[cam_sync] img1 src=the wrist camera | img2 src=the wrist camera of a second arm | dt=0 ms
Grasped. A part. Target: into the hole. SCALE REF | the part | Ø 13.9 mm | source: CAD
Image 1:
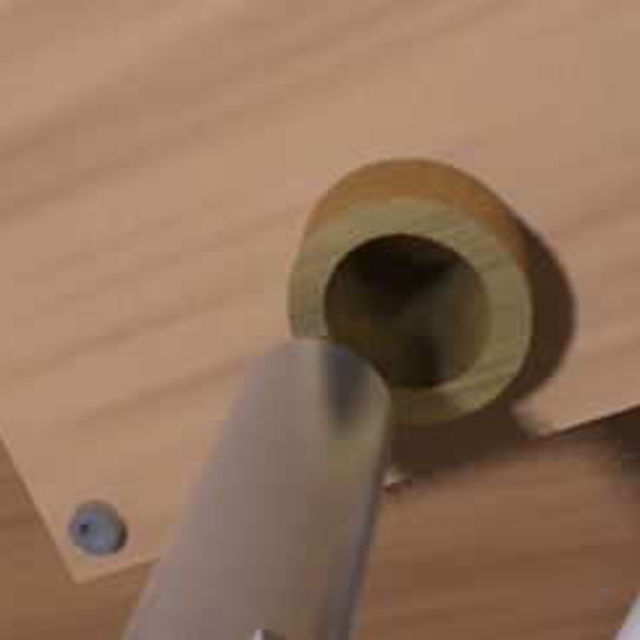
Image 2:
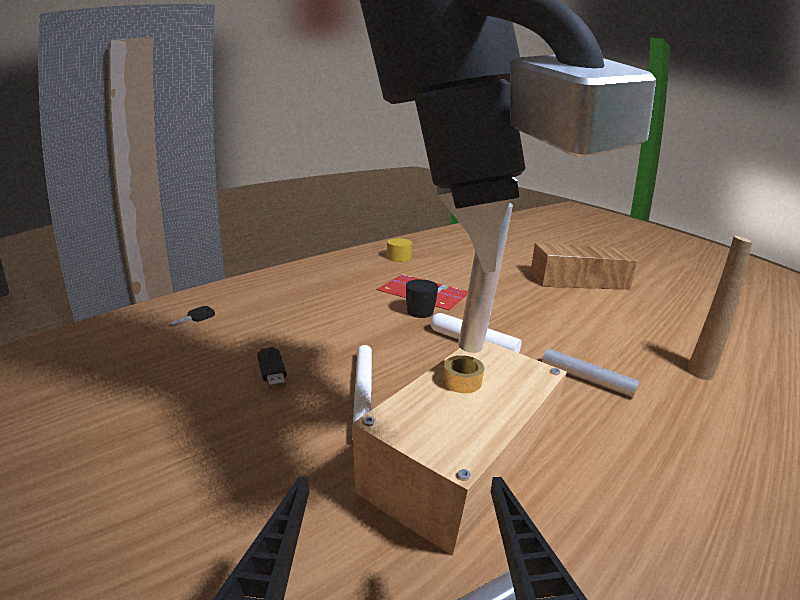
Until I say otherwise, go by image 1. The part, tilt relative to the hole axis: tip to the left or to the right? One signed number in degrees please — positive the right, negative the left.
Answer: 2
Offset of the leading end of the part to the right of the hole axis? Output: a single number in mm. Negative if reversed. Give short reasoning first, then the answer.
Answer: Tip at [314, 416], hole at [406, 312]
Gap along the axis ≈ 7.4 mm
Pushed straight in, it lands at [324, 374]
Its miss has a component of 69.0 px to the left
Scale that way ≈ 11.34 px/mm
Offset = 69.0 / 11.34 = 6.1 mm
Final answer: -6.1
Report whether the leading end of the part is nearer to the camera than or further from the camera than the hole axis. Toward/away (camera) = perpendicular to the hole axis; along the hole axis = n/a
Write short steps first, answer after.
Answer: Image 1: tip at [314, 416], hole at [406, 312]
Image 2: tip at [470, 345], hole at [464, 366]
Let g be the gap along the axis, d the offset away from image 1's camera, and s the offset to the right in image 1
s ≈ -6.1 mm
In image 1 it looks 10.0 mm out along the axis: 0.44 g + 0.9 d + 0.05 s = 10.0
In image 2 it looks 11.5 mm out along the axis: 0.84 g + 0.48 d - 0.24 s = 11.5
Solving: g = 7.5 mm, d = 7.8 mm
Final answer: further
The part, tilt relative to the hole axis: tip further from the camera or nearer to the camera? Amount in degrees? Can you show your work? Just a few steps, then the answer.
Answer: If it were straight, the part would be seen about 30° from end-on
It's seen about 26° from end-on
Its tail end leans 30 - 26 = 4° nearer to the camera, so its tip points further from the camera
Final answer: further, 4 degrees
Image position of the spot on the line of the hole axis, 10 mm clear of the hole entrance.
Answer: [399, 366]
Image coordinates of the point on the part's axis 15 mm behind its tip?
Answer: [287, 500]
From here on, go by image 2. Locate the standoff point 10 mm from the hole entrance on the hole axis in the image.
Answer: [466, 349]
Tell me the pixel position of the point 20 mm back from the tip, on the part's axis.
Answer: [477, 313]
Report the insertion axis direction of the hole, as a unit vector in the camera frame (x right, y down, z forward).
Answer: [-0.04, 0.91, 0.42]
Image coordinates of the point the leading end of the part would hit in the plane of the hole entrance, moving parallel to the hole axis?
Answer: [469, 356]
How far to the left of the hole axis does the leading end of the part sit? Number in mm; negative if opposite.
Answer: -1.8
